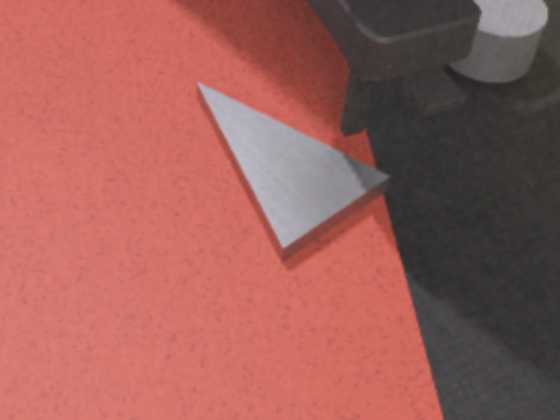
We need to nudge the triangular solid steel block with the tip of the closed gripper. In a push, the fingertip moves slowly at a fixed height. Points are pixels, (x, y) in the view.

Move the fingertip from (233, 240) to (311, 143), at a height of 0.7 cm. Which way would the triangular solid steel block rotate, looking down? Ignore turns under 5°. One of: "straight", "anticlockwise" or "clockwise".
anticlockwise
